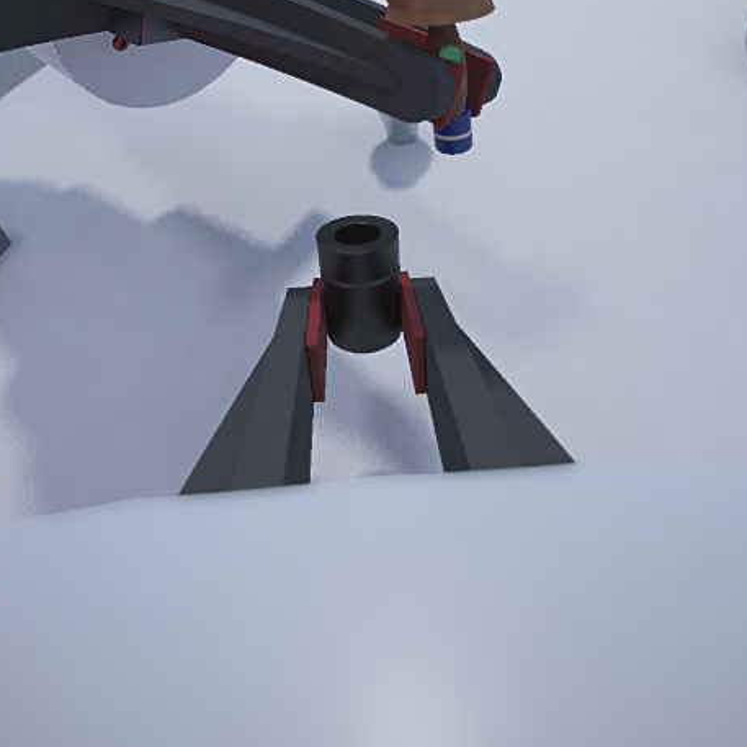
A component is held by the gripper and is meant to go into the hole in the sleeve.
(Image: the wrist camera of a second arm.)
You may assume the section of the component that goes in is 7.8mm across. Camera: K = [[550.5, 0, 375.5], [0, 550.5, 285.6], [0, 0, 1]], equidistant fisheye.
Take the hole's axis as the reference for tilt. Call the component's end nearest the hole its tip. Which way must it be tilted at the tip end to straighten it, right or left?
left

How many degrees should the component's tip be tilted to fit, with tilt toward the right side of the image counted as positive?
-5.5°

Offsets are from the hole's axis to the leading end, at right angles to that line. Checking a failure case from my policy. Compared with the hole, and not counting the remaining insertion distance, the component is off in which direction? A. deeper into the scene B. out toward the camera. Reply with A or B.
A

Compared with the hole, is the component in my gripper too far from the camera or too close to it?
It's too far from the camera.

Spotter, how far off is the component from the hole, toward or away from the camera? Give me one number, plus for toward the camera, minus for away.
-14.3 mm

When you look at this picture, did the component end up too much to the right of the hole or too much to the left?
right

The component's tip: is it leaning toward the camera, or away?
away

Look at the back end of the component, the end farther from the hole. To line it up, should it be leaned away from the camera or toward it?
Away

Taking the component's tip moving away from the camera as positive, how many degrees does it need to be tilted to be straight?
-9.1°
